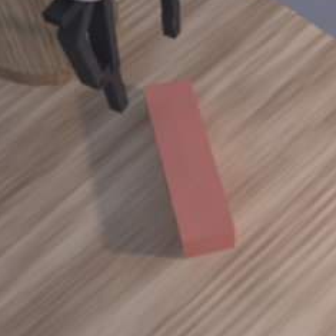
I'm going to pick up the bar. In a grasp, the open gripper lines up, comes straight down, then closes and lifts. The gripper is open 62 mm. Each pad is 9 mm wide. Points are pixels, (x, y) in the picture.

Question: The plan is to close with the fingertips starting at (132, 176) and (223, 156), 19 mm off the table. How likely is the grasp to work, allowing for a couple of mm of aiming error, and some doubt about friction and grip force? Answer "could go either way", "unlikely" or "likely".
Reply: likely
